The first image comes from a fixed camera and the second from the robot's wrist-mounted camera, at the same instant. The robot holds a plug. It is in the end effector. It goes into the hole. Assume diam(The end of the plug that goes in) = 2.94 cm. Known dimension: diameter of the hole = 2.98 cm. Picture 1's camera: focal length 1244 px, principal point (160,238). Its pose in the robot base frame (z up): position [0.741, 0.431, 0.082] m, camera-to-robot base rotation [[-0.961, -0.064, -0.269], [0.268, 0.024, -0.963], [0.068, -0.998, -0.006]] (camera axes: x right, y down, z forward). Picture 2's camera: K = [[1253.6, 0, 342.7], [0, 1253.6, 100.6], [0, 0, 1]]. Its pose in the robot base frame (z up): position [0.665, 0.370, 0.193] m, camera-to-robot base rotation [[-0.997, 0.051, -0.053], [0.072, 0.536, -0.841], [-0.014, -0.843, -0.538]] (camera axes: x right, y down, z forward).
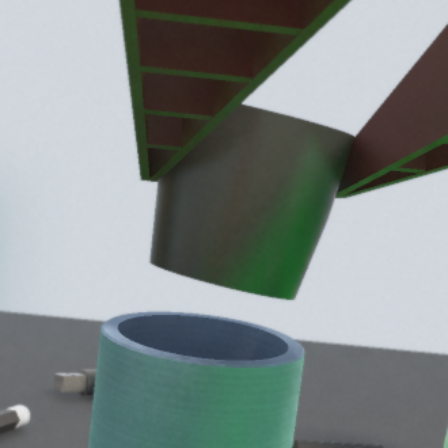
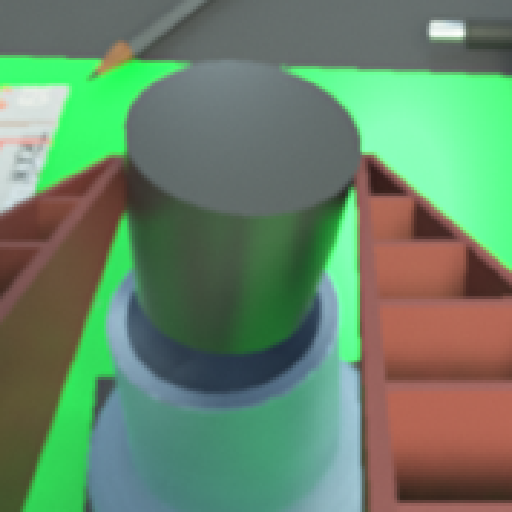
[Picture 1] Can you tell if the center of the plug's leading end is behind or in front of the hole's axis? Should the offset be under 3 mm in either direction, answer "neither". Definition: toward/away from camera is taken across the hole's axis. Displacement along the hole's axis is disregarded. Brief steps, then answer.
Picture 1: leading end at (222,280), hole at (203,336)
Picture 2: leading end at (225,285), hole at (224,311)
Let g be the gap along the axis, d the offset away from picture 1's camera, and s the offset to the right in picture 1
s ≈ 2.1 mm
In picture 1 it looks 9.8 mm out along the axis: 0.97 g + 0.24 d = 9.8
In picture 2 it looks 3.6 mm out along the axis: 0.63 g + 0.72 d - 0.31 s = 3.6
Solving: g = 11.0 mm, d = -3.7 mm
Answer: In front

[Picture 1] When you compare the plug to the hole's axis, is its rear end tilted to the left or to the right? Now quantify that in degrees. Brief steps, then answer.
Leading end at (222,280)
20 mm back along its center line: (251,165)
If it were straight, that would be at (236,162)
The difference has a component of 15.0 px to the right
At about 5.99 px/mm, that's 15.0 / 5.99 = 2.5 mm
Its rear end leans asin(2.5 / 20) = 7° that way, so its leading end points to the left
Answer: 7 degrees right

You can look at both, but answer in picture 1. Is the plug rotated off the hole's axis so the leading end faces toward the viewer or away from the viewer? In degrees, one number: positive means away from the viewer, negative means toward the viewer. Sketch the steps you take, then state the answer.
If it were straight, the plug would be seen about 79° from end-on
It's seen about 85° from end-on
Its rear end leans 85 - 79 = 6° away from the viewer, so its leading end points toward the viewer
Answer: -6
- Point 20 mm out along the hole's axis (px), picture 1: (216,222)
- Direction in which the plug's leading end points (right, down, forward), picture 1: [-0.24, 0.97, 0.06]
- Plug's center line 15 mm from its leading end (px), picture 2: (234,209)
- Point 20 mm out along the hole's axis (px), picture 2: (214,222)
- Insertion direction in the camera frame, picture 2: [0.00, 0.74, 0.67]
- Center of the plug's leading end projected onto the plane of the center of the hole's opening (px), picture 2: (229,333)
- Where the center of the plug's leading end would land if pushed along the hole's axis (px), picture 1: (214,342)

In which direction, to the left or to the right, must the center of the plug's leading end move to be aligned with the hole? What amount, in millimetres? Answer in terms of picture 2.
0.5 mm left

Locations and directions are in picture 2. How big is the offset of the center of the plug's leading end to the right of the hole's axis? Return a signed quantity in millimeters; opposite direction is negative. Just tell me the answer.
0.5

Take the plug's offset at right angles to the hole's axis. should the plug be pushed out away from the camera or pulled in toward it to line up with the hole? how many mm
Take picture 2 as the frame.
pushed out away from the camera, 4.2 mm
